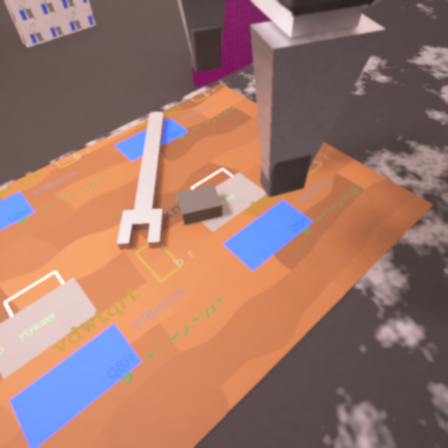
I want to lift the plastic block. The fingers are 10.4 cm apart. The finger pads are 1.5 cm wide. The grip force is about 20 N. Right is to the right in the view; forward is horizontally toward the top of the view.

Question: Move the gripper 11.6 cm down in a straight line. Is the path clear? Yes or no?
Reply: No
